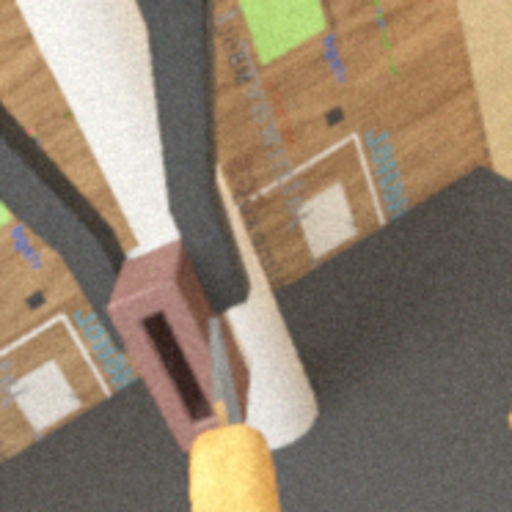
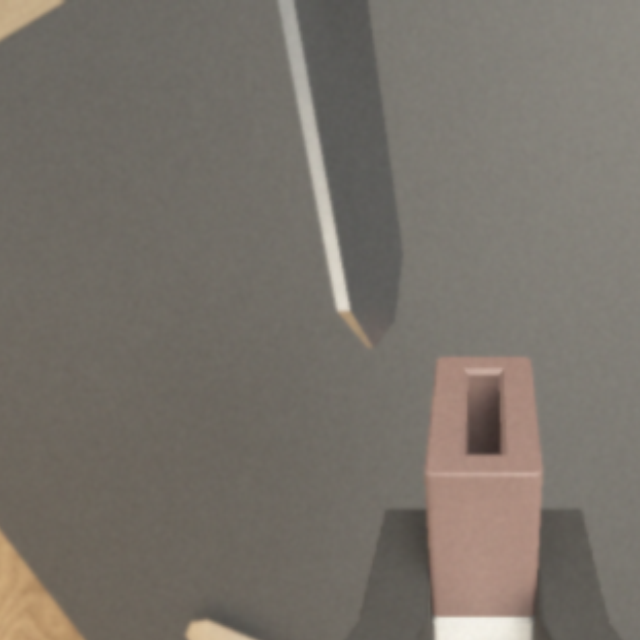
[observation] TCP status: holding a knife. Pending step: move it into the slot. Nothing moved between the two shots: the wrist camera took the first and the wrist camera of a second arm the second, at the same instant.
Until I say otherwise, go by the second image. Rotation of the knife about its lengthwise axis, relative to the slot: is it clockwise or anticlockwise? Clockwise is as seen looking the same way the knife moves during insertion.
Clockwise
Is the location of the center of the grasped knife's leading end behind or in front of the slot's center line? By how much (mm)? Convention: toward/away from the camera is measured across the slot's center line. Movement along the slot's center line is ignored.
4 mm in front
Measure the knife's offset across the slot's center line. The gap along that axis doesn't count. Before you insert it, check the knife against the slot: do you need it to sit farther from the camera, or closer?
Farther
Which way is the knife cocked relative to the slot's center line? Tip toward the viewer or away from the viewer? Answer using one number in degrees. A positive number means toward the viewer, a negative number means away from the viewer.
2.3
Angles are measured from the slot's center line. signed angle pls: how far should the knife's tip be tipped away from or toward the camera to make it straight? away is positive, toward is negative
+2.3°
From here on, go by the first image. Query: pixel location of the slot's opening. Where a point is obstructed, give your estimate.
(179, 371)
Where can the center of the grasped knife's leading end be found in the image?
(225, 355)
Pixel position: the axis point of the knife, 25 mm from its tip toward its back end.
(229, 411)
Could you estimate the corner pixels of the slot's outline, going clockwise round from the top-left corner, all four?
(140, 322), (162, 313), (215, 417), (194, 425)
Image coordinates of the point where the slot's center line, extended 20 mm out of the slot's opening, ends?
(170, 412)
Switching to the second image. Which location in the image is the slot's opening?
(483, 408)
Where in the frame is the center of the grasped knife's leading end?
(381, 334)
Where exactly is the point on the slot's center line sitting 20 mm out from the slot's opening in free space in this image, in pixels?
(483, 287)
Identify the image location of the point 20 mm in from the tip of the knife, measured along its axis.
(358, 190)
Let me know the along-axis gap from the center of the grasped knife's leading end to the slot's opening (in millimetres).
15
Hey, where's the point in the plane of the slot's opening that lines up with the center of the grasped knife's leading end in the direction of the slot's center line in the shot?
(388, 424)
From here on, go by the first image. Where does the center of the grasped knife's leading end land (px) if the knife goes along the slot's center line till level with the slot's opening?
(229, 327)
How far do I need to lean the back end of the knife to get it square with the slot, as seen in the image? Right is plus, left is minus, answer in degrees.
-5.2°
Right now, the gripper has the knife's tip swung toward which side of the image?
Left
